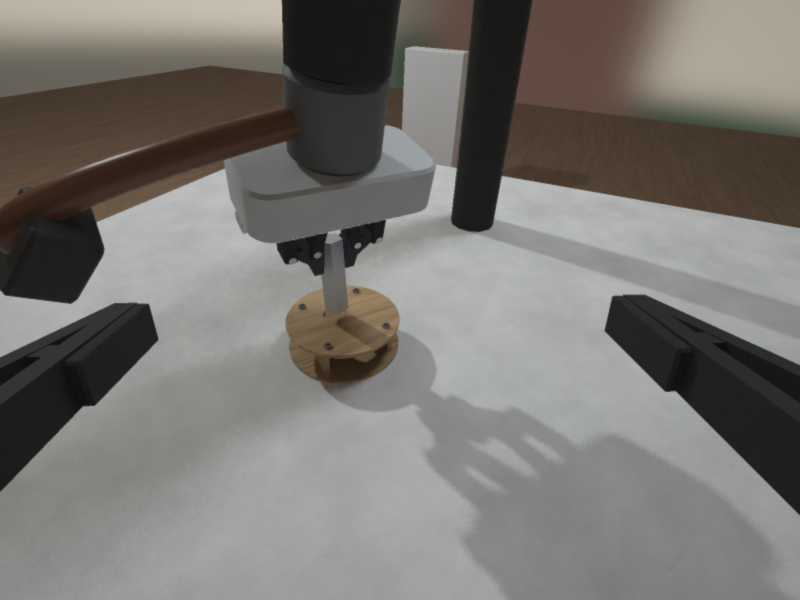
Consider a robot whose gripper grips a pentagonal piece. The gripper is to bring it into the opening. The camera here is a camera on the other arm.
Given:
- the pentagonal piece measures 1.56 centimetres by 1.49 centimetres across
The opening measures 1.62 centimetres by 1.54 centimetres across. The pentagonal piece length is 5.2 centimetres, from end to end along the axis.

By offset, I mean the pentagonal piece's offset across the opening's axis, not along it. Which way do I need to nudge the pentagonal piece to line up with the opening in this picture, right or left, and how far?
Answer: Left, 1.2 mm

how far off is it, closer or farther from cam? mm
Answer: closer, 4.2 mm

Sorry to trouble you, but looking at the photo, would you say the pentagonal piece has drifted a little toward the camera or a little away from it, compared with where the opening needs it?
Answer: toward

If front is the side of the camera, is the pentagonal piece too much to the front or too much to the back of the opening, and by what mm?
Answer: Too much to the front, 4.2 mm.

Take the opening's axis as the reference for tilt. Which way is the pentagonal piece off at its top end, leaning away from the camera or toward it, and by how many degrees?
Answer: Away from the camera, 3°

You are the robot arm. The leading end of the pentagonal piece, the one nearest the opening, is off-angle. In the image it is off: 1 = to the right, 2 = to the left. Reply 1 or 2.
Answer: 1

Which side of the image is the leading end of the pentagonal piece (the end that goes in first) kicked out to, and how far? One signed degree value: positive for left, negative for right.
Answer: -2°
